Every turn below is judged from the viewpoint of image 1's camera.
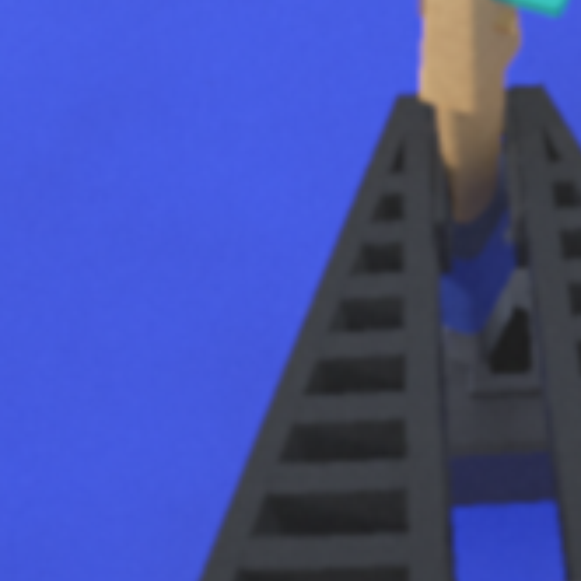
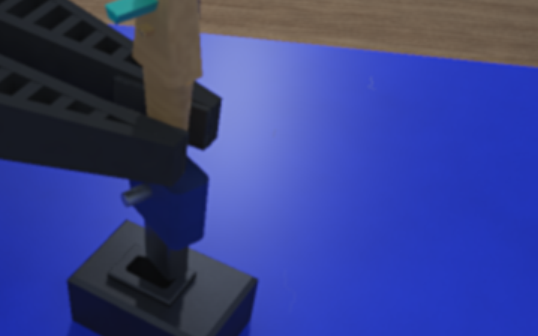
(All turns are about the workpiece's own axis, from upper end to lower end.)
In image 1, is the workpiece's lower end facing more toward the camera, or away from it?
away

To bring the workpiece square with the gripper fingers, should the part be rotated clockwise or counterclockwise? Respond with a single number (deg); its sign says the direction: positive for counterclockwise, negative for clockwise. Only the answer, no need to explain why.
27.0
